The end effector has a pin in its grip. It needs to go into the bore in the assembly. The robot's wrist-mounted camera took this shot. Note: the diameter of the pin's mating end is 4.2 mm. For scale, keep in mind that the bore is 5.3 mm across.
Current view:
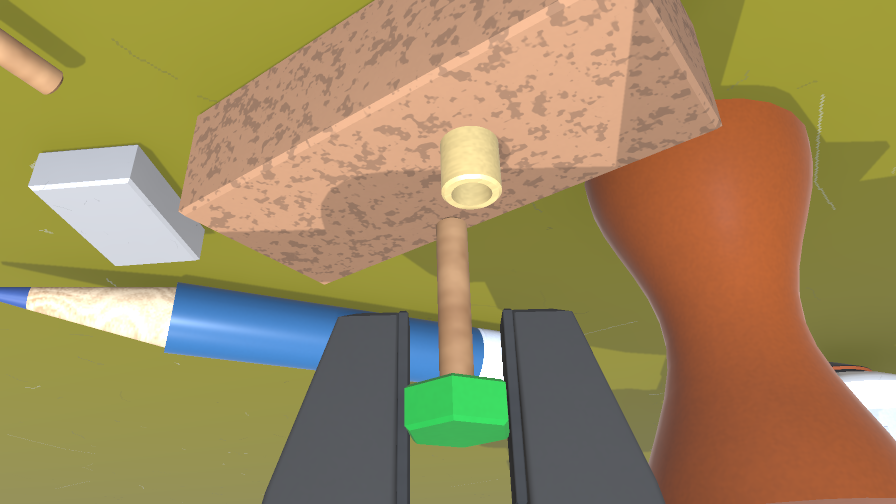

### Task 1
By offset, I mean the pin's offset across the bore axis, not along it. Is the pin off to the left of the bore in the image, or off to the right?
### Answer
It's off to the left.
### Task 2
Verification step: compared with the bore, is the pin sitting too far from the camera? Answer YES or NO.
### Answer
YES
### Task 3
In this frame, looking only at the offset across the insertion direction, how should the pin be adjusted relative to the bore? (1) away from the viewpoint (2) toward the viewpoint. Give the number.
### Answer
2
